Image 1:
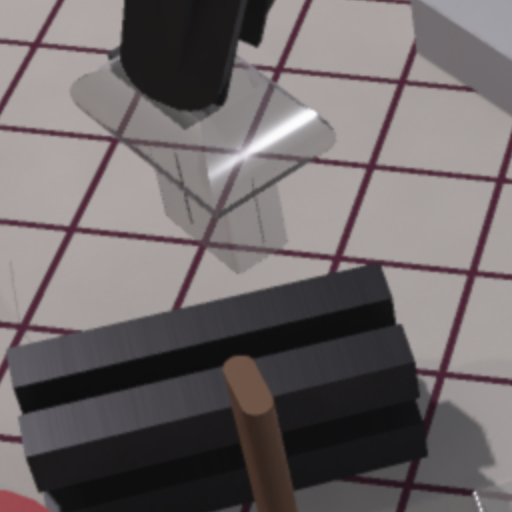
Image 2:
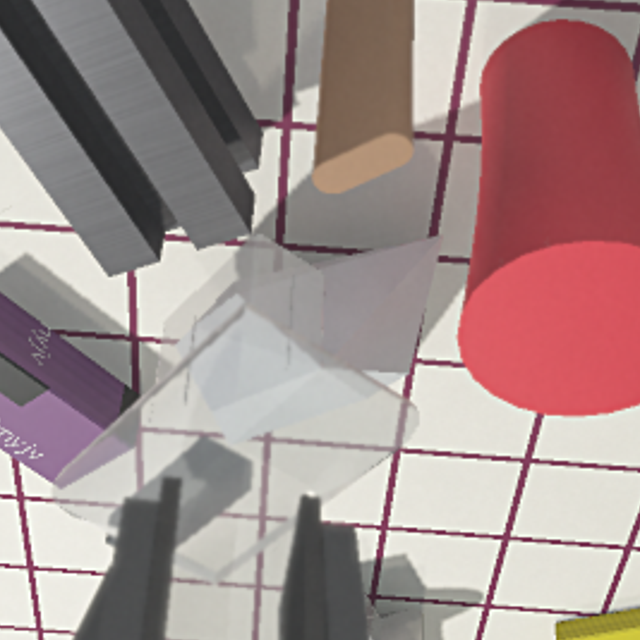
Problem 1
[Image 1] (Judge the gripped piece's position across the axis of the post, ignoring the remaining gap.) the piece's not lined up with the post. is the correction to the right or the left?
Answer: to the left

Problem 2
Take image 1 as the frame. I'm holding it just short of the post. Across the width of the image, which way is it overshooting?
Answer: To the right.

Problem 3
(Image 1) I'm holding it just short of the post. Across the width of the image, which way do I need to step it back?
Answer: To the left.

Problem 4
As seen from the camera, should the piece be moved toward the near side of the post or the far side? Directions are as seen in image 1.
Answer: near

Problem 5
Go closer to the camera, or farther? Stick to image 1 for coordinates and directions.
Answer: Closer.

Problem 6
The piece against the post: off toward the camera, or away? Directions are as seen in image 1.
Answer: away

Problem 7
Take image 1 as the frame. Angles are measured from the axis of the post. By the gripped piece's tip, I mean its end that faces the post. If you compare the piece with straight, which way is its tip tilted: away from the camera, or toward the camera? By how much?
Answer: Away from the camera, 2 degrees

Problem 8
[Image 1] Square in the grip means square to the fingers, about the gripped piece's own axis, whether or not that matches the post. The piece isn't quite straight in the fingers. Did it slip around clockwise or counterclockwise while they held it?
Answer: It slipped around clockwise, 30 degrees.

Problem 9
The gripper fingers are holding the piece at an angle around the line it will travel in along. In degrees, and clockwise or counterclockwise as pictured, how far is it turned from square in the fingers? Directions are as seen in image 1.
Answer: 30 degrees, clockwise

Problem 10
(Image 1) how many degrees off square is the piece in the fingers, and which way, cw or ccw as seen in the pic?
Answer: 30° cw

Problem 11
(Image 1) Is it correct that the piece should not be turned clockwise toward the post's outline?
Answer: No

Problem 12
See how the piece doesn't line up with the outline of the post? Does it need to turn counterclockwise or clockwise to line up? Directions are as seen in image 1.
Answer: clockwise

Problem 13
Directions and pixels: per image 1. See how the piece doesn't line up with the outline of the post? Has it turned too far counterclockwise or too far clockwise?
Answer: counterclockwise
